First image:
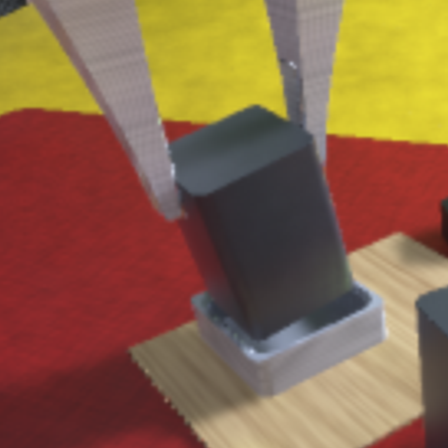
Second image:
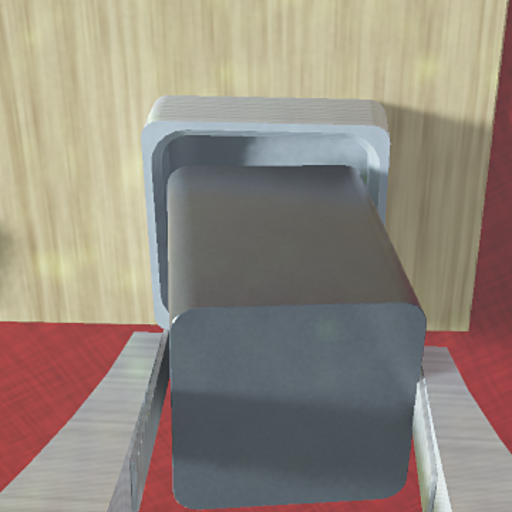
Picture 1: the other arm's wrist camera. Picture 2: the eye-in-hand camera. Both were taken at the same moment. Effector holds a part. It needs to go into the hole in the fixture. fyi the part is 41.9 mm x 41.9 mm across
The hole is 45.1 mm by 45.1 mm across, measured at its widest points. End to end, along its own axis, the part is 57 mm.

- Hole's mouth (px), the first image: (285, 300)
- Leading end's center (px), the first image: (280, 288)
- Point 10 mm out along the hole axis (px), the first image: (280, 276)
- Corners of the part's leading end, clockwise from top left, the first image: (205, 291), (300, 239), (359, 285), (257, 345)
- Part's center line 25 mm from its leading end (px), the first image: (259, 231)
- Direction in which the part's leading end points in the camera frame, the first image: [0.19, 0.73, 0.66]
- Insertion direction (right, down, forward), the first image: [0.08, 0.81, 0.59]
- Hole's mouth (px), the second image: (266, 234)
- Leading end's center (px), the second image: (264, 253)
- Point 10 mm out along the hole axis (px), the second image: (263, 256)
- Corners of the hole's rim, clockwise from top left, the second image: (158, 137), (372, 142), (362, 321), (170, 317)
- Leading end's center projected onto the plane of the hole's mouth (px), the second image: (265, 245)
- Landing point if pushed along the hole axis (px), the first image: (281, 296)

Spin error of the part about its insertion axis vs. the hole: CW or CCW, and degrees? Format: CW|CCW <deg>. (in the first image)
CW 2

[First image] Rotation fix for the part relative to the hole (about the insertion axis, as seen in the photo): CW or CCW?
CCW

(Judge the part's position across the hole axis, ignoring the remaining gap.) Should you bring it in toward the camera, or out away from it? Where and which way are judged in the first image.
In toward the camera

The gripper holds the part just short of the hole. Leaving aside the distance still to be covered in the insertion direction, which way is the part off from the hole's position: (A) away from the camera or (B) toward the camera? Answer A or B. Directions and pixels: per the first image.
A

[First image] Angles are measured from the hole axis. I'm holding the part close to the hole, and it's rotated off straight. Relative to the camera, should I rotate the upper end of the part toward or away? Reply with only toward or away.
away

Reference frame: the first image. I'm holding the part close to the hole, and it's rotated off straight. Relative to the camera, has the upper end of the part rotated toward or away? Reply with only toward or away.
toward

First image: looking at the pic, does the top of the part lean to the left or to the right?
left

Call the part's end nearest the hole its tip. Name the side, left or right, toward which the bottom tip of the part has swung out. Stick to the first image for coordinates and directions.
right

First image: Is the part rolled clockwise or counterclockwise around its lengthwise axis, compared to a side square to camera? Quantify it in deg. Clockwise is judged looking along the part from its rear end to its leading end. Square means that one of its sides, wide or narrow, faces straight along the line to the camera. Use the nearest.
18° counterclockwise

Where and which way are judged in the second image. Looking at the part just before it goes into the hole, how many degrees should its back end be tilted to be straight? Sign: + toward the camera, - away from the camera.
-2°

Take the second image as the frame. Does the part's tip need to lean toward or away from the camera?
It needs to lean toward the camera.
